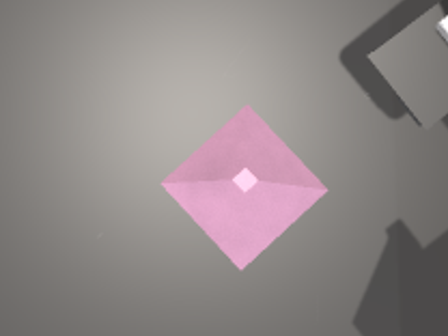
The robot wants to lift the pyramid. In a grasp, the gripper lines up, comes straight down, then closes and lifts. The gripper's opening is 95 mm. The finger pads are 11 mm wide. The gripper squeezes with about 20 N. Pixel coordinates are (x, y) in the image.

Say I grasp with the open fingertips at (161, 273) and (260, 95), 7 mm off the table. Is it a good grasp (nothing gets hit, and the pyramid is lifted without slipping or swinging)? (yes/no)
no
